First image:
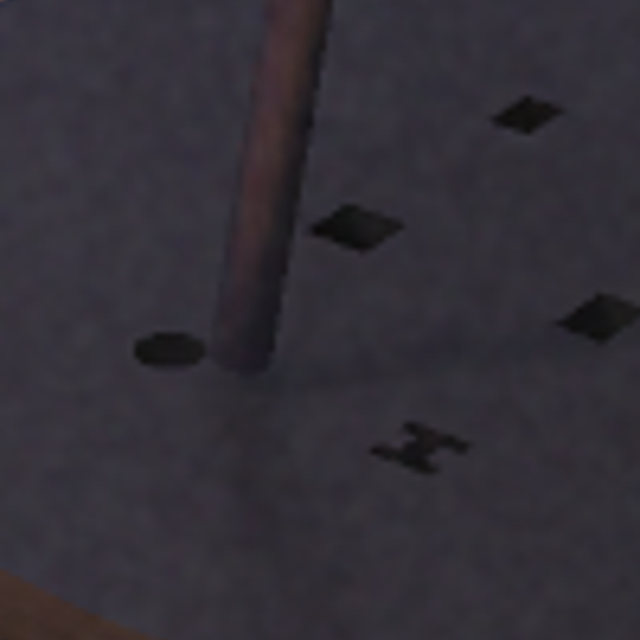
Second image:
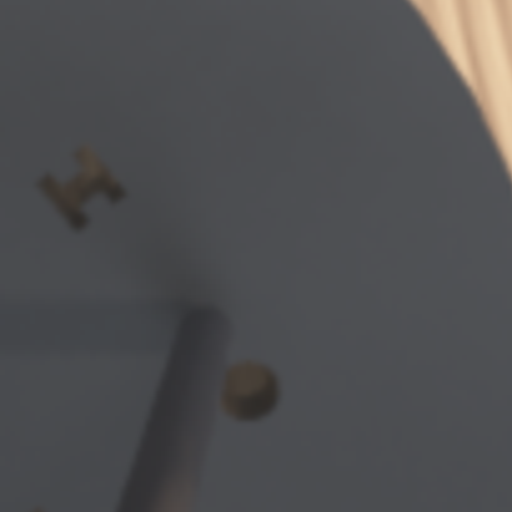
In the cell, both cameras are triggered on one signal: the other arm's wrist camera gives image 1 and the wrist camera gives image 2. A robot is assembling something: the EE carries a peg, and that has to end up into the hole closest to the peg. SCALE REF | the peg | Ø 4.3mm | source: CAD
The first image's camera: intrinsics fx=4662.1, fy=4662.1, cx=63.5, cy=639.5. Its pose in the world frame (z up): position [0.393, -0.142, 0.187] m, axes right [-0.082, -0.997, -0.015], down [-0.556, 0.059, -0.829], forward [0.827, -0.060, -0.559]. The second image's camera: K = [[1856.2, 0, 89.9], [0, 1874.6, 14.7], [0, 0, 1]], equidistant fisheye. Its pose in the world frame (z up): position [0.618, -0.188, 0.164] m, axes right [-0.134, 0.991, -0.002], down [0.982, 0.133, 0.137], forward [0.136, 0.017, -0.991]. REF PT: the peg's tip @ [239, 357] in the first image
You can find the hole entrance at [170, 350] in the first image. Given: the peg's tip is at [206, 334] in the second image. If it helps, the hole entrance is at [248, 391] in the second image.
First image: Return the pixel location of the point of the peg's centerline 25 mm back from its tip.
[296, 17]

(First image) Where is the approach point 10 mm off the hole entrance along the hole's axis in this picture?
[169, 220]

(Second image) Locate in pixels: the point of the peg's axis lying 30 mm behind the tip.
[165, 478]

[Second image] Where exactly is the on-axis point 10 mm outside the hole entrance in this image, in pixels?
[258, 437]

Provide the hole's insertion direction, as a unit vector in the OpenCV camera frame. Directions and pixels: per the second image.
[0.00, -0.14, 0.99]

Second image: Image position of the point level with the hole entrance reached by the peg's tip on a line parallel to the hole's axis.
[204, 325]

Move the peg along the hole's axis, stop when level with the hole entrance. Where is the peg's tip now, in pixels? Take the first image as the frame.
[239, 383]

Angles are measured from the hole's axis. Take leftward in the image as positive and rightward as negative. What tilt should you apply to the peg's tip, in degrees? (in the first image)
-8°

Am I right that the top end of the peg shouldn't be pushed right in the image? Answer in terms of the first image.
Yes

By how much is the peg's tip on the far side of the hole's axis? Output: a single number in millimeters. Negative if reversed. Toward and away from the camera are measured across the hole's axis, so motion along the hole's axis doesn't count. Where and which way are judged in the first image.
-4

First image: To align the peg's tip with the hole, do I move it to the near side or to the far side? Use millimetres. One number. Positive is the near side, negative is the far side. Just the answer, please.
-4

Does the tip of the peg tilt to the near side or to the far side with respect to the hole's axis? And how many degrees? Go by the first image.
Near side, 1°

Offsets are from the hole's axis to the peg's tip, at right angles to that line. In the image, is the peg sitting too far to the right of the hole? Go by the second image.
No
